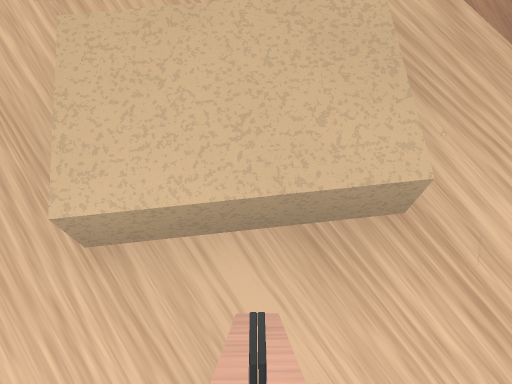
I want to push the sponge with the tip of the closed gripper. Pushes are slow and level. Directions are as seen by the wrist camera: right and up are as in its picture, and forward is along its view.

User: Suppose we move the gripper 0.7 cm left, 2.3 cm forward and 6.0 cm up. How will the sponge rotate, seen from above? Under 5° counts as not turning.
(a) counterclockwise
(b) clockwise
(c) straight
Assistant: c

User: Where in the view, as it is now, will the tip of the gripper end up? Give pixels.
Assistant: (233, 105)
